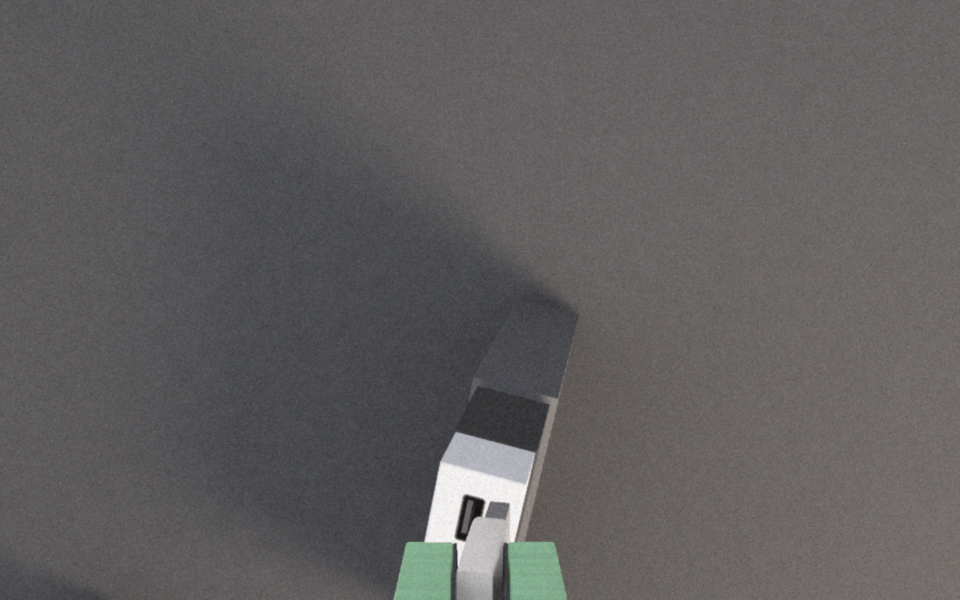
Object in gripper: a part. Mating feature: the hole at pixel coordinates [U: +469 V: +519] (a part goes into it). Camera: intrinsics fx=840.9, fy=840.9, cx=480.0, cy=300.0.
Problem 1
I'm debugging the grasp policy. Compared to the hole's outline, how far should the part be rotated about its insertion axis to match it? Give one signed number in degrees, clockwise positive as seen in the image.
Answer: 11°

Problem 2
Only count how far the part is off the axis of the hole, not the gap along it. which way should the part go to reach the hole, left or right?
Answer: left

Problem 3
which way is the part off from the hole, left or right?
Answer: right

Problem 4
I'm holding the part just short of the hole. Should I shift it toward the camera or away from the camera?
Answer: I should shift it away from the camera.

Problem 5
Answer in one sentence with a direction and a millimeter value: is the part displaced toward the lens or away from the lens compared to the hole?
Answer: It is displaced 20 mm toward the lens.

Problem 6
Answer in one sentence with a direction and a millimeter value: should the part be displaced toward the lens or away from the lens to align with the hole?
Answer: It should be displaced 20 mm away from the lens.
